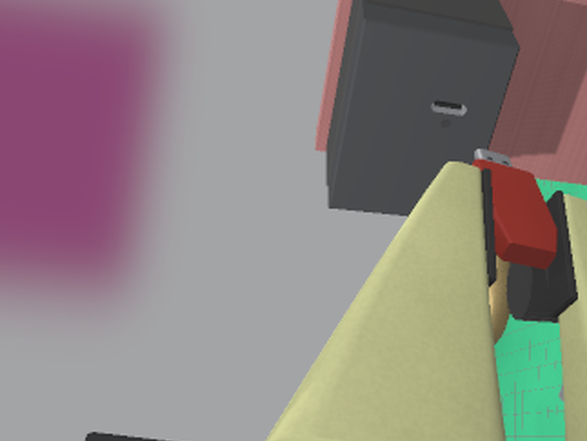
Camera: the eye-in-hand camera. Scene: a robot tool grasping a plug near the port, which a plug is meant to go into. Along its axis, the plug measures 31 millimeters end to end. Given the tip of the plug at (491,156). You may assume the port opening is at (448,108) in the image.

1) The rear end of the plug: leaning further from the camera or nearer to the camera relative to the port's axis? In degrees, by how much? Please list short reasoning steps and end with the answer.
Tip at (491,156)
30 mm back along its center line: (527,252)
If it were straight, that would be at (522,246)
The difference has a component of 7.0 px further from the camera
At about 4.13 px/mm, that's 7.0 / 4.13 = 1.7 mm
Its rear end leans asin(1.7 / 30) = 3° that way, so its tip points nearer to the camera
So: Further, 3°
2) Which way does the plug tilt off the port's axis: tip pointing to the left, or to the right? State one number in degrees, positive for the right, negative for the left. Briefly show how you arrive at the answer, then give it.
Tip at (491,156)
30 mm back along its center line: (527,252)
If it were straight, that would be at (522,246)
The difference has a component of 3.4 px to the right
At about 5.57 px/mm, that's 3.4 / 5.57 = 0.6 mm
Its rear end leans asin(0.6 / 30) = 1° that way, so its tip points to the left
So: -1
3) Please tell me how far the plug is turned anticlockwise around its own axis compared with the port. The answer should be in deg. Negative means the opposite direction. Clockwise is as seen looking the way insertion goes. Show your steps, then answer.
Across its tip, its midline runs from (474,151) to (508,160)
Matched to the port, that would run from (473,154) to (509,158)
So it's rolled about 10° clockwise
So: -10
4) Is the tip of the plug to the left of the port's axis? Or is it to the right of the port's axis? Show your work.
Tip at (491,156), port at (448,108)
Gap along the axis ≈ 23.4 mm
Pushed straight in, it lands at (473,103)
Its miss has a component of 25.3 px to the right
Scale that way ≈ 4.18 px/mm
Offset = 25.3 / 4.18 = 6.1 mm
So: Right
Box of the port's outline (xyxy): [430, 100, 466, 115]
